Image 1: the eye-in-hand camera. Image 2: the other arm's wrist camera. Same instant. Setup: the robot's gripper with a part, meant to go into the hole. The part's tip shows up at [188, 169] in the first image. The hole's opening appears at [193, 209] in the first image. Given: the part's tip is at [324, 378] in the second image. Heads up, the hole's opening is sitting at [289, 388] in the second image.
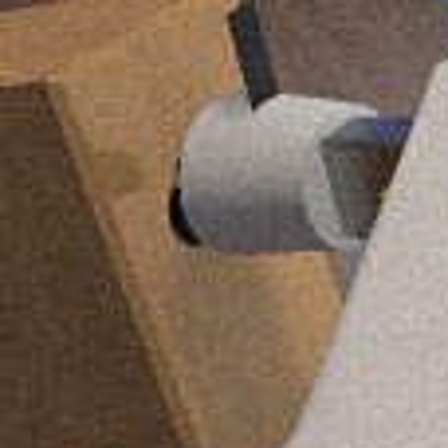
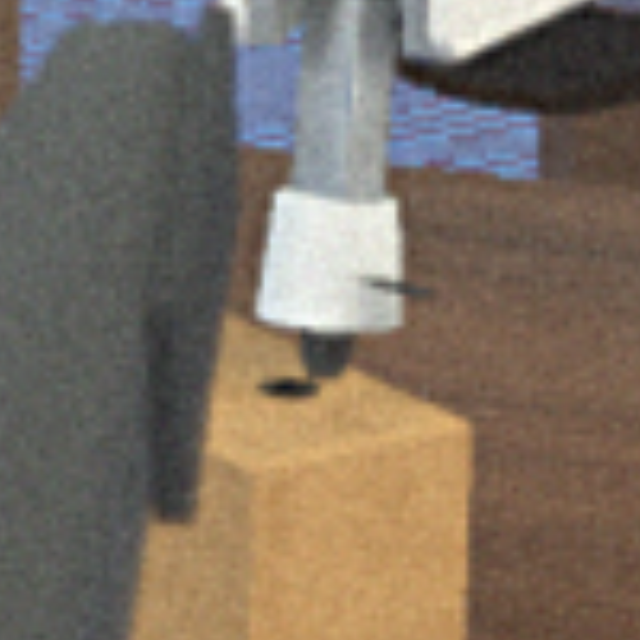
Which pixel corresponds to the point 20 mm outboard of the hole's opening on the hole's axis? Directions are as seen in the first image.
[421, 185]
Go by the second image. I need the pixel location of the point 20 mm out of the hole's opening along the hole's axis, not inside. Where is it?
[293, 156]
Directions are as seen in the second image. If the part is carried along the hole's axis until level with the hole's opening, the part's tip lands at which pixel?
[323, 398]
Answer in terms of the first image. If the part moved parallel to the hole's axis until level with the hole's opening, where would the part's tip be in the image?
[169, 171]
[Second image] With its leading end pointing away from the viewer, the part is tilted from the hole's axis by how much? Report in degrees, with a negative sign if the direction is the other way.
-8
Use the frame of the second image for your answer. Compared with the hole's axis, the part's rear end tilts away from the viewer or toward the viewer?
away
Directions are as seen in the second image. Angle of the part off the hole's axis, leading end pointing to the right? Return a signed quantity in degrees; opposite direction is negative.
-3
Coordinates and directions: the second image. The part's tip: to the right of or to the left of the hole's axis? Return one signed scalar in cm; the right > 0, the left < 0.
0.29
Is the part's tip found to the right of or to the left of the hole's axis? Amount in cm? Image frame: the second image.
0.29 cm right
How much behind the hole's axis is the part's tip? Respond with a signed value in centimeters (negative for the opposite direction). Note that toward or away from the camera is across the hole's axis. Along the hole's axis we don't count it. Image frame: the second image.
-0.24
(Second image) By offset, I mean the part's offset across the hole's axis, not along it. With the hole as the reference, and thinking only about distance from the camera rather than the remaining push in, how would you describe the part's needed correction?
Further from the camera
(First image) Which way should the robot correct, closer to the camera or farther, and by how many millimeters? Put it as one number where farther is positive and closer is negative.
+2.3 mm
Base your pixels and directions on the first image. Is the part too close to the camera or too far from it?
Too close
